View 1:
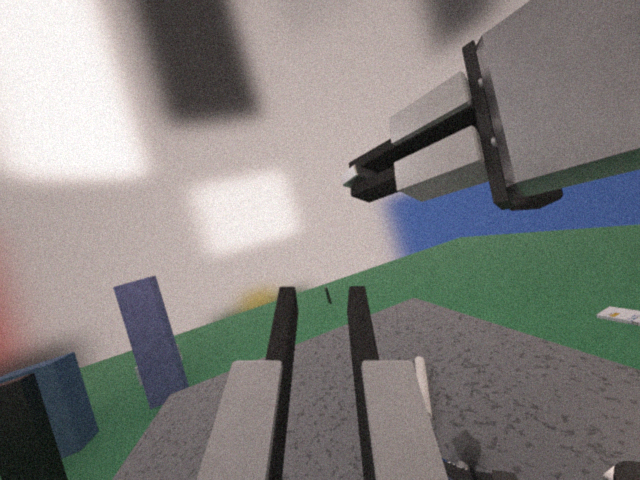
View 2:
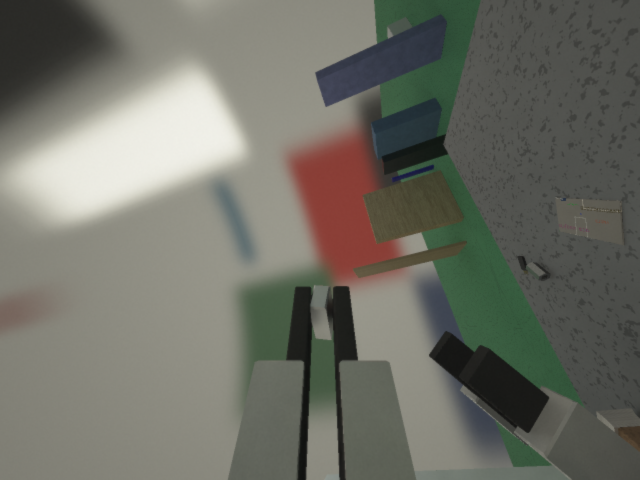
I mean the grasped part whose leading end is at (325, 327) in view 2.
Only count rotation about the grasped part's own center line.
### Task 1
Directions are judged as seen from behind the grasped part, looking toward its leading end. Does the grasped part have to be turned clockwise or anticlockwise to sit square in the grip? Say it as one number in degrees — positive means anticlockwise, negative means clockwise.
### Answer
9.9
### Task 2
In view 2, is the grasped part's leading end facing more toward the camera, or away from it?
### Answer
away
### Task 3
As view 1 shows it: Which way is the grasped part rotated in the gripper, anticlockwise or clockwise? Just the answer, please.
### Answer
anticlockwise
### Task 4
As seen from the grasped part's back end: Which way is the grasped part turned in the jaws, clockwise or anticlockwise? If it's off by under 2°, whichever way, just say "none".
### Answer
clockwise
